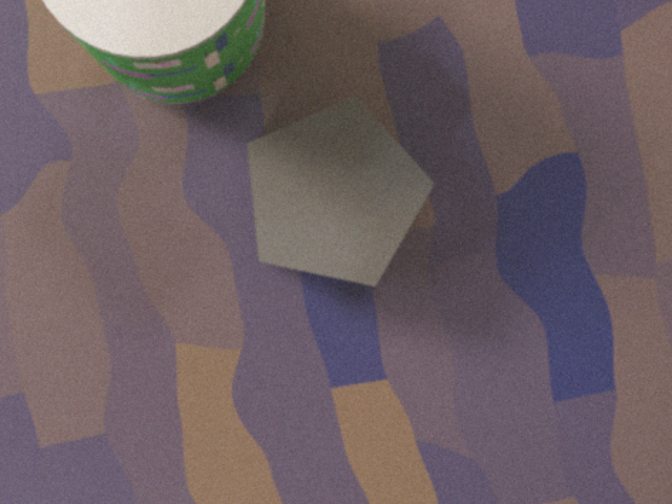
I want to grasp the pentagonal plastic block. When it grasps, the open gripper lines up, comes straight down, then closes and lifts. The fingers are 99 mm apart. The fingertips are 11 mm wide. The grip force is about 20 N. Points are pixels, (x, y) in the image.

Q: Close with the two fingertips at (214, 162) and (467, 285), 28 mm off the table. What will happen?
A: It's held firmly, and lifts cleanly.
